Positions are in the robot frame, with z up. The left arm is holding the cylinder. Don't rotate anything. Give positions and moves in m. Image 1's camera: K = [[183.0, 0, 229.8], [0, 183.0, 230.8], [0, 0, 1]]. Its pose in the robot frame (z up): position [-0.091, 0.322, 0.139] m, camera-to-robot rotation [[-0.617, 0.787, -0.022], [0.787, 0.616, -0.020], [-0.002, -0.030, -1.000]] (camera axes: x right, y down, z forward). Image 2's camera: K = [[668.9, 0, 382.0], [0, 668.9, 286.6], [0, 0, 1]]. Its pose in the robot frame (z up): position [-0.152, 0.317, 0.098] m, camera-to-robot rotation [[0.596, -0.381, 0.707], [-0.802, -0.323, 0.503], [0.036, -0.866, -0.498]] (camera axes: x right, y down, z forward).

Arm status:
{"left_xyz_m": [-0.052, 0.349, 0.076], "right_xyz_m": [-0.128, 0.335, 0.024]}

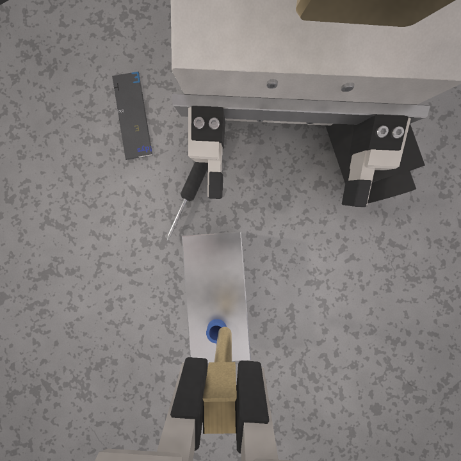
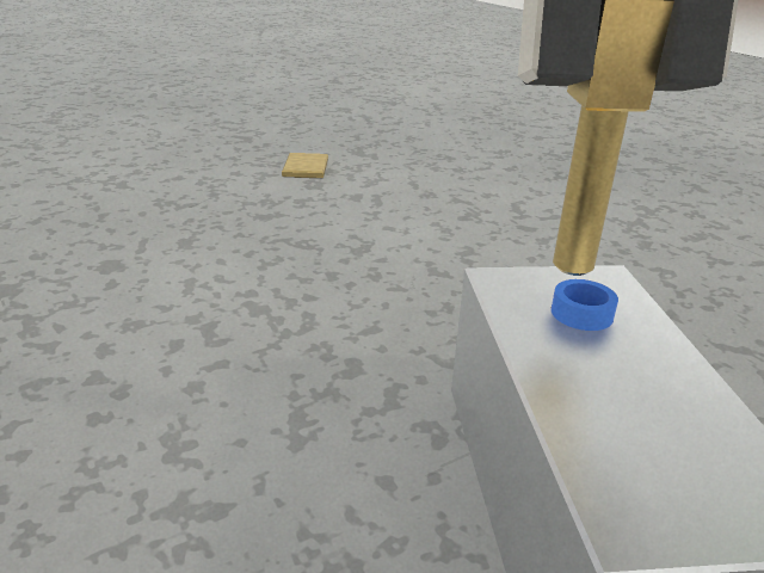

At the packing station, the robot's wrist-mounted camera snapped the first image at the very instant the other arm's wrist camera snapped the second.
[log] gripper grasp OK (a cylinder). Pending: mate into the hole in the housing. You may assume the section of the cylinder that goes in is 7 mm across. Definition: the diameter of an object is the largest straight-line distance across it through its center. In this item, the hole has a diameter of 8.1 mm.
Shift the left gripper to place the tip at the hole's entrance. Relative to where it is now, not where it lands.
[0.006, -0.002, -0.007]
